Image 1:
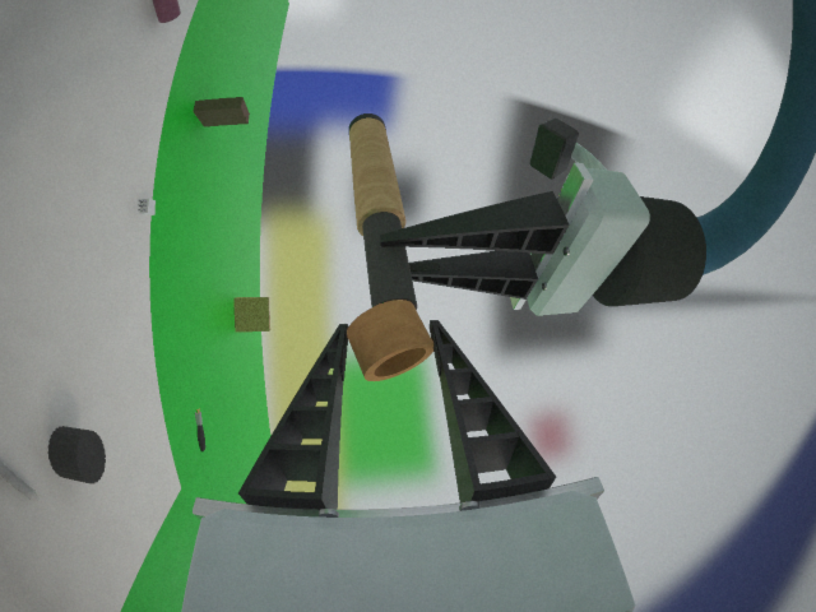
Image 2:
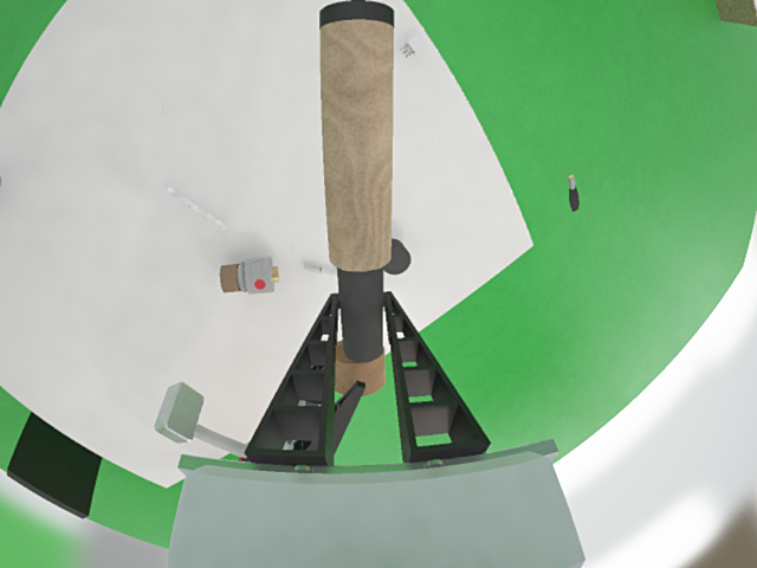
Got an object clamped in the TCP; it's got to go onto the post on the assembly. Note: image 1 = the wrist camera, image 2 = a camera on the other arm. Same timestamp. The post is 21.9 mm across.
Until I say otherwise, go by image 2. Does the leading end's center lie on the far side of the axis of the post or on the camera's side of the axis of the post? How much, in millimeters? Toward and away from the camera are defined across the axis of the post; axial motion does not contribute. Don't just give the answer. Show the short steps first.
Image 2: leading end at [355, 349], post at [363, 348]
Image 1: leading end at [380, 321], post at [395, 310]
Let g be the gap along the axis, d the offset away from image 2's camera, and s the offset to the right in image 2
s ≈ -4.1 mm
In image 2 it looks 0.4 mm out along the axis: 0.74 g - 0.67 d - 0.01 s = 0.4
In image 1 it looks -7.3 mm across the axis (right is positive): -1.0 d - 0.09 s = -7.3
Solving: g = 7.4 mm, d = 7.7 mm
Final answer: far side, 7.7 mm
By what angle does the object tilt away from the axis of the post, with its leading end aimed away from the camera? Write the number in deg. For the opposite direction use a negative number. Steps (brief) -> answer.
Leading end at [355, 349]
20 mm back along its center line: [357, 378]
If it were straight, that would be at [357, 373]
The difference has a component of 6.4 px towards the camera
At about 1.18 px/mm, that's 6.4 / 1.18 = 5.4 mm
Its tail end leans asin(5.4 / 20) = 16° that way, so its leading end points away from the camera
Final answer: 16
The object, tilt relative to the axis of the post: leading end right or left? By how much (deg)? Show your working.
Leading end at [355, 349]
20 mm back along its center line: [357, 378]
If it were straight, that would be at [357, 373]
The difference has a component of 0.2 px right
At about 1.63 px/mm, that's 0.2 / 1.63 = 0.1 mm
Its tail end leans asin(0.1 / 20) = 0° that way
Final answer: 0 degrees
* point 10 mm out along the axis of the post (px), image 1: [398, 328]
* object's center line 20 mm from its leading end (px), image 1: [398, 359]
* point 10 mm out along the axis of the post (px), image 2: [363, 361]
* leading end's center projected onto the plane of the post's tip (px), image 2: [355, 340]
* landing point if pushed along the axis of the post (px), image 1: [378, 307]
